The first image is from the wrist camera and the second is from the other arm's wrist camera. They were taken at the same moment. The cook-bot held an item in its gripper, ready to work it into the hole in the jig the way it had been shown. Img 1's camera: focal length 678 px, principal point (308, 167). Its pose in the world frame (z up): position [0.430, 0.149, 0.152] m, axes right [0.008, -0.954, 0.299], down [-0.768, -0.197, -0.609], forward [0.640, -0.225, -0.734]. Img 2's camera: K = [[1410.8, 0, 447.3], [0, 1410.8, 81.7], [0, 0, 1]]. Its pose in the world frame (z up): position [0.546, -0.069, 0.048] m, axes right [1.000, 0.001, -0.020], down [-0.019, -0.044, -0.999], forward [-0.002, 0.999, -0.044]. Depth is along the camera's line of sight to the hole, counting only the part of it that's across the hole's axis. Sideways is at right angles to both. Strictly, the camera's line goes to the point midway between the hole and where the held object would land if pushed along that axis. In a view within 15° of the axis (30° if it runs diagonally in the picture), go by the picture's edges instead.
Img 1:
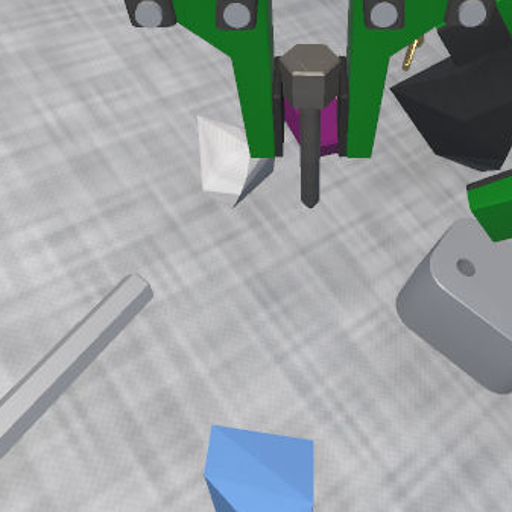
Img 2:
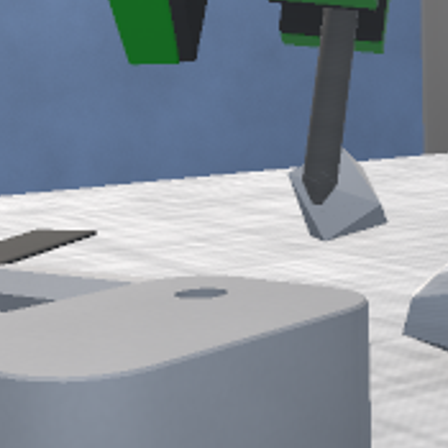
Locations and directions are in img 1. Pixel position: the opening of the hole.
(466, 267)
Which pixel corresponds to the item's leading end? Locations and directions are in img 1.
(310, 206)
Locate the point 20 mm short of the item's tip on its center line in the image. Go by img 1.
(310, 145)
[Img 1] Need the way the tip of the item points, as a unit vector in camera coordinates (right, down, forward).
[0.00, 0.73, 0.69]
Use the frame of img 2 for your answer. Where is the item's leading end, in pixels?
(316, 204)
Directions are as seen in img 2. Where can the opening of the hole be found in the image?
(201, 293)
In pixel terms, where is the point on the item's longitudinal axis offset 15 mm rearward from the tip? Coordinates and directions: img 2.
(331, 90)
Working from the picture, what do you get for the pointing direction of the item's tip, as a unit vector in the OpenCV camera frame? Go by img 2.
[-0.10, 0.96, -0.26]
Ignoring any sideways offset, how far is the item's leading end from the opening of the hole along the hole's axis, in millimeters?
3.1 mm
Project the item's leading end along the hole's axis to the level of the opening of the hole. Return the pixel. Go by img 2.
(317, 227)
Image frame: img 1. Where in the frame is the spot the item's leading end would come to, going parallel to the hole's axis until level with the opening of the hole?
(306, 213)
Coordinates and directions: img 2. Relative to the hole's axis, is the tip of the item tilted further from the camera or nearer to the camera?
nearer
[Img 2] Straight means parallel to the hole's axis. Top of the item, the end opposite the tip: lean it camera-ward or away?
Camera-ward
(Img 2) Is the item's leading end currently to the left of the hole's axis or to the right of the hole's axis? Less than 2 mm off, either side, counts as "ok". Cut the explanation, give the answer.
right
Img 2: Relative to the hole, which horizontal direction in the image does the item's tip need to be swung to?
Right
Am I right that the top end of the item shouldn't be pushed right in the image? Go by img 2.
Yes
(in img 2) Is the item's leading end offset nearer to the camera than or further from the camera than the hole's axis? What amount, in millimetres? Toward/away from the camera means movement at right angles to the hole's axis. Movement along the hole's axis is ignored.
41.1 mm further
